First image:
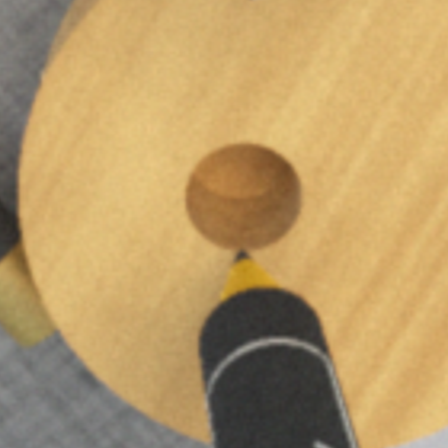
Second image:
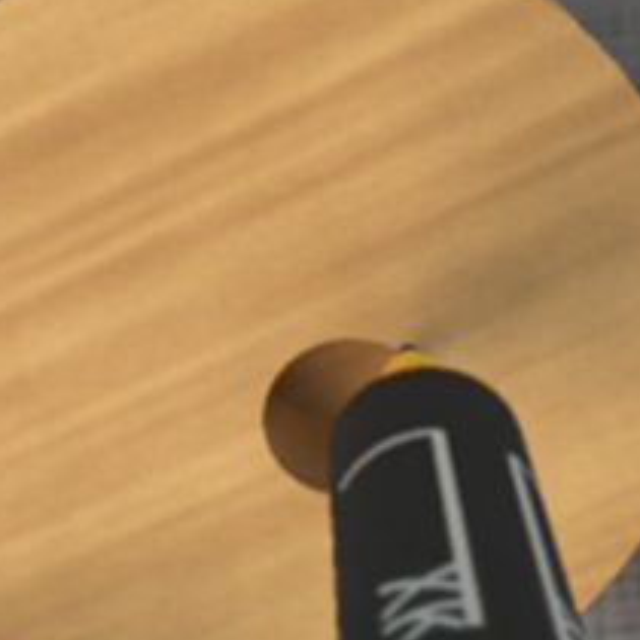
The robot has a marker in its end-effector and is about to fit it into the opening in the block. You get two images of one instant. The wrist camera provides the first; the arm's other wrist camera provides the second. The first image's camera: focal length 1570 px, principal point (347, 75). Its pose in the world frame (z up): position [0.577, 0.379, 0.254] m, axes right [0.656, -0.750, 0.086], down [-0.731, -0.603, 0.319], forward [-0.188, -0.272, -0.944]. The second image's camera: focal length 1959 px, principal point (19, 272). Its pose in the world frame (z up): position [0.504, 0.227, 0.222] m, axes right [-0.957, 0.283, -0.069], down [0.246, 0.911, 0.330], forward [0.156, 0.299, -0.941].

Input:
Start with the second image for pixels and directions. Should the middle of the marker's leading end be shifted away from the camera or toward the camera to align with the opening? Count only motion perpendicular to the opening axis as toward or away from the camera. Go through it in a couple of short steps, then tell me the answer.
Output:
The second image: leading end at (407, 351), opening at (348, 418)
The first image: leading end at (241, 255), opening at (244, 197)
Let g be the gap along the axis, d the offset away from the second image's camera, and s the offset to the right in the second image
s ≈ 7.7 mm
In the second image it looks -5.6 mm out along the axis: 0.41 g + 0.91 d - 0.04 s = -5.6
In the first image it looks 8.9 mm out along the axis: 0.39 g - 0.62 d + 0.68 s = 8.9
Solving: g = 0.1 mm, d = -5.9 mm
=> Away
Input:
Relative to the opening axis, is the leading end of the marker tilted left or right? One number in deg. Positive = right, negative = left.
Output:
3
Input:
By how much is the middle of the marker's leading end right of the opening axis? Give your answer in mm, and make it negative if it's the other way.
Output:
7.7
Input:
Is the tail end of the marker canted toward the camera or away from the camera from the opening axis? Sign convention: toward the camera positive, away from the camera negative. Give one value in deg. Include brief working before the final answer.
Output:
Leading end at (407, 351)
50 mm back along its center line: (443, 557)
If it were straight, that would be at (480, 580)
The difference has a component of 30.1 px toward the camera
At about 11.08 px/mm, that's 30.1 / 11.08 = 2.7 mm
Its tail end leans asin(2.7 / 50) = 3° that way, so its leading end points away from the camera
=> 3
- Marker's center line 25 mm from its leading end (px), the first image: (258, 329)
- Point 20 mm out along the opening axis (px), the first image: (247, 252)
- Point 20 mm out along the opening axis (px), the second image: (367, 501)
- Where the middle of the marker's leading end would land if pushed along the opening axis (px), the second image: (407, 351)
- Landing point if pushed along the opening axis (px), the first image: (241, 254)
